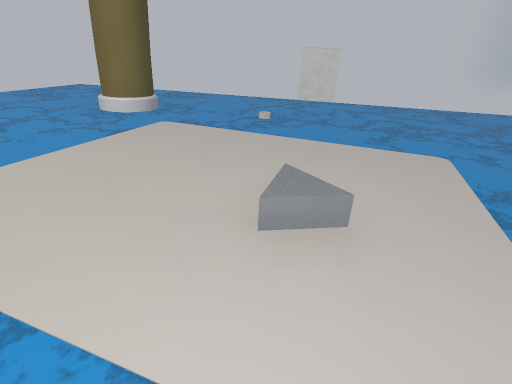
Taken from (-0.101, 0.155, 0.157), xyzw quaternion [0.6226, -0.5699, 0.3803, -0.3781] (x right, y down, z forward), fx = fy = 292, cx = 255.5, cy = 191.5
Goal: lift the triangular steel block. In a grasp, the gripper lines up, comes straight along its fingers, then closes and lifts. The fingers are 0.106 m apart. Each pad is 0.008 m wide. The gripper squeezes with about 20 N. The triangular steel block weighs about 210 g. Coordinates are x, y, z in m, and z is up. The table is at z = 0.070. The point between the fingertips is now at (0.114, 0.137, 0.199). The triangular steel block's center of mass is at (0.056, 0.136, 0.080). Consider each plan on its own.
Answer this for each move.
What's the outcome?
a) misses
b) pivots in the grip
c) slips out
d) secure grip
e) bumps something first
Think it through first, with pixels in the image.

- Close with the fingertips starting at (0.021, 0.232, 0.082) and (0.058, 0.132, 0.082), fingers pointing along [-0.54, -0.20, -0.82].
Open fingertips: (110, 214) and (304, 195)
Their height above the table: 0.012 m
Way in: a finger hits the triangular steel block at (298, 176).
Answer: e

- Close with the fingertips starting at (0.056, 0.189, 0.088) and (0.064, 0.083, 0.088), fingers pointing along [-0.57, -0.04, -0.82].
Open fingertips: (209, 181) and (386, 186)
Their height above the table: 0.018 m
Way in: clear.
The fingers overlap it by 0.005 m from their tips.
They meet a corner or a slope.
That's too steep for friction to hold.
Answer: c
